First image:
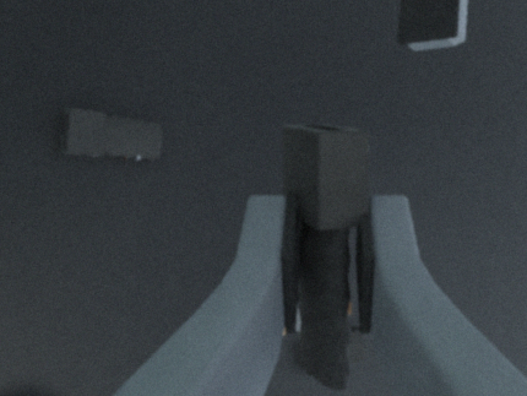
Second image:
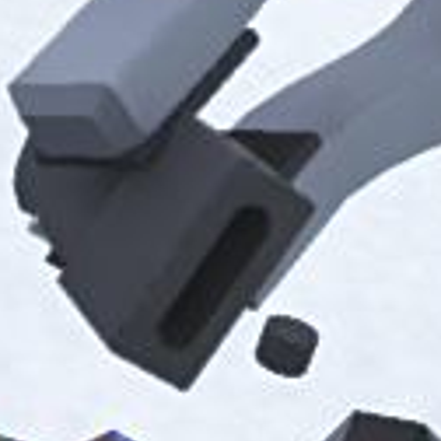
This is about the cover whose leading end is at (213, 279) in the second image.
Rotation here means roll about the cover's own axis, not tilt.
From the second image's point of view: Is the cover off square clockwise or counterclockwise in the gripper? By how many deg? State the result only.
counterclockwise, 21 degrees
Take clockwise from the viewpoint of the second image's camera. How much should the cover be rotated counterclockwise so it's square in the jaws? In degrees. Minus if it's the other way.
-21
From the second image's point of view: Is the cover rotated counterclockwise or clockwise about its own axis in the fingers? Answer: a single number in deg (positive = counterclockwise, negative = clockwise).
21
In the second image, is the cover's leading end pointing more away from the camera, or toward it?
toward
